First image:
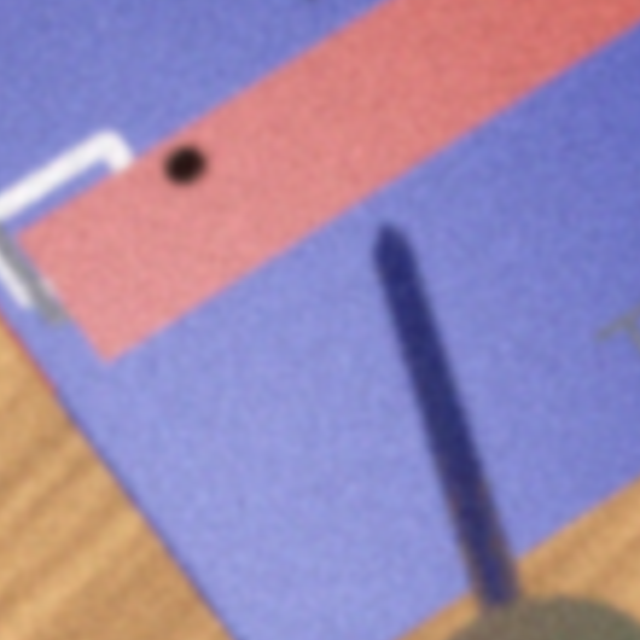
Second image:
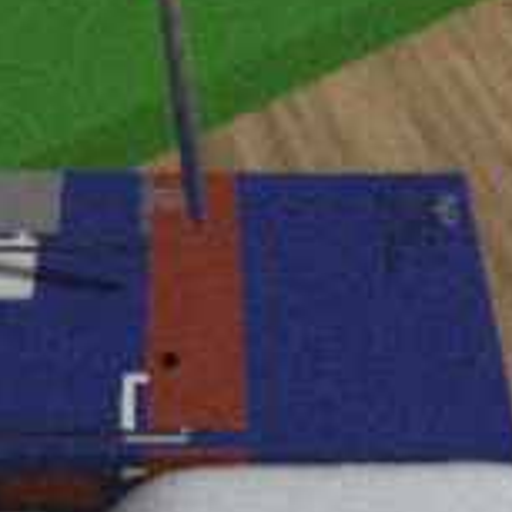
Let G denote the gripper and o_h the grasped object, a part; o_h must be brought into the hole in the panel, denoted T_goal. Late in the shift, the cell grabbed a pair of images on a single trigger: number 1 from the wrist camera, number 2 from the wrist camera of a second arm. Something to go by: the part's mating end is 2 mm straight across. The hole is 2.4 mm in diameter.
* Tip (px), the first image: [383, 223]
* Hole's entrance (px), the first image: [185, 165]
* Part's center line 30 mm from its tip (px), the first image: [486, 556]
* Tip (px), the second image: [200, 232]
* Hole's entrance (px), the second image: [167, 360]
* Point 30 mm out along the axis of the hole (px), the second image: [167, 116]
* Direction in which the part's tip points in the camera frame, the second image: [0.10, 0.75, 0.66]
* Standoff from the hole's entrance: 10.0 mm
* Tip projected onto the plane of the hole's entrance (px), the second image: [198, 306]
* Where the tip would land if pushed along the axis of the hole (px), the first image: [341, 128]
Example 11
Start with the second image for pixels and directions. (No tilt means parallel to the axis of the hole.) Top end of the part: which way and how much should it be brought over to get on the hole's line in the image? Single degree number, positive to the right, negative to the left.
6°
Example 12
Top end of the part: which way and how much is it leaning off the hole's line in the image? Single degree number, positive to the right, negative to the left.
-6°
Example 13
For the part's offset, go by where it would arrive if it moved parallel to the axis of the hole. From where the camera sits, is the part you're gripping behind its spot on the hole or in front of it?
Behind
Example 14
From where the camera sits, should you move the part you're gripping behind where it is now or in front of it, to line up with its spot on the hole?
In front
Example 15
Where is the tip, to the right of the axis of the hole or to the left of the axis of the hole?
Right
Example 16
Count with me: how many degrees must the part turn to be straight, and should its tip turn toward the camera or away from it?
2 degrees, toward the camera.
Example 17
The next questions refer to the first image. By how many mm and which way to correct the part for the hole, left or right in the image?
8.3 mm left
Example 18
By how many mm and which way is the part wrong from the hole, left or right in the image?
8.3 mm right
